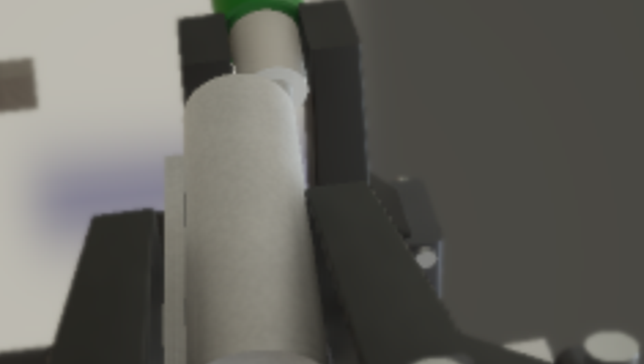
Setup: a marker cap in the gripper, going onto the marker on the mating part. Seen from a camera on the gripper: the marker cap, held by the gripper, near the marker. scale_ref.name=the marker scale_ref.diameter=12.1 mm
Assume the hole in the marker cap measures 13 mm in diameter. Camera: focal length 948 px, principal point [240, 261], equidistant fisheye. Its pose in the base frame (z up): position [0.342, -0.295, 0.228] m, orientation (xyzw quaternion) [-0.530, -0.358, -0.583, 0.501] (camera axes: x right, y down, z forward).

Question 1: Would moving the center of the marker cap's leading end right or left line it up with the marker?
right
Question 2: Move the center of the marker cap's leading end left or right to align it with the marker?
right
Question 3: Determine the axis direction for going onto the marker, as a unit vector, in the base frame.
[-0.61, 0.79, 0.10]
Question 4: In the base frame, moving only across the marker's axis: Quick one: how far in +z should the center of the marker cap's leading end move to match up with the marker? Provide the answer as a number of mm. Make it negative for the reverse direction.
7.9
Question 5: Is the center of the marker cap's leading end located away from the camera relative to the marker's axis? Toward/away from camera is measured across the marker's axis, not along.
no
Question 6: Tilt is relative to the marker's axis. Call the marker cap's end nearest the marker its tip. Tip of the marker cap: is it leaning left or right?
Right.
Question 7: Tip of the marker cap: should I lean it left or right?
Left.
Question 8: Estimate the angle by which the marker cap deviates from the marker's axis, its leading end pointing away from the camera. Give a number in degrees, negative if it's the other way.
4.7
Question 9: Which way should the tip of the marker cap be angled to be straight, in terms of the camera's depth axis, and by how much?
Toward the camera, 4.7°
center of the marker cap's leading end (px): [238, 116]
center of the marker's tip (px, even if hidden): [282, 134]
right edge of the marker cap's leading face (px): [294, 109]
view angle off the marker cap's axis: 39.6 deg
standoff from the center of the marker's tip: 5.0 mm
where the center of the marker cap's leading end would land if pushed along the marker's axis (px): [235, 93]
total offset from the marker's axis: 11.7 mm
